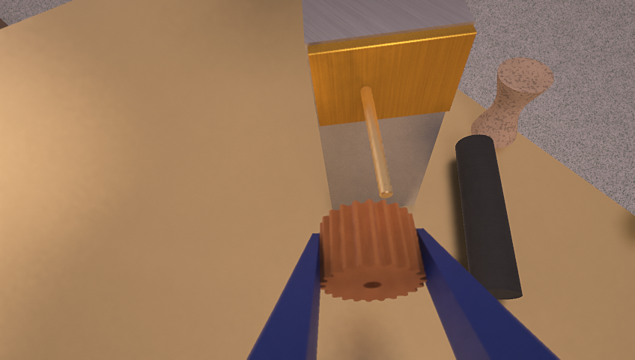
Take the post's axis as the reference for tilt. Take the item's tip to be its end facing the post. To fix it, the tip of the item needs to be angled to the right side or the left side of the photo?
It needs to be angled to the left side.
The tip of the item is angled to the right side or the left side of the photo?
It is angled to the right side.
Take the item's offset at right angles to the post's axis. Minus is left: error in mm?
-8.8 mm
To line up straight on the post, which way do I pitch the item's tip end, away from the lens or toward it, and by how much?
Toward the lens, 7°
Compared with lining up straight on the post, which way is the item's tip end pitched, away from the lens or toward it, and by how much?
Away from the lens, 7°
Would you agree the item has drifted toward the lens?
Yes
